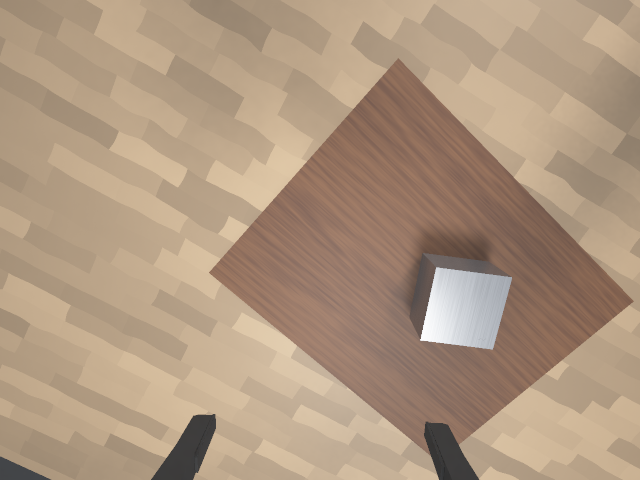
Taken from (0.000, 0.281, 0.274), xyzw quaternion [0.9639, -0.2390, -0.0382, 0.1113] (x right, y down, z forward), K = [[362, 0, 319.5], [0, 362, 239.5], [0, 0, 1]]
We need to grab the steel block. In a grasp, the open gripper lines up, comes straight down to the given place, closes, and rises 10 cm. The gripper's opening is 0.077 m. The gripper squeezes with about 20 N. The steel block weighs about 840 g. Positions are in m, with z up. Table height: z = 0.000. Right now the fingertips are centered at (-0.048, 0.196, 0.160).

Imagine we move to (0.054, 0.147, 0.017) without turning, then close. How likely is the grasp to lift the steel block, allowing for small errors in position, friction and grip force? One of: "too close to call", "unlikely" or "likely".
too close to call

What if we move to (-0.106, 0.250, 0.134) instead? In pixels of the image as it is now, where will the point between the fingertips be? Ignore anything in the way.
(144, 338)

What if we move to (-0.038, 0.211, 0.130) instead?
(327, 340)

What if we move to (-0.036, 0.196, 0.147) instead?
(347, 388)
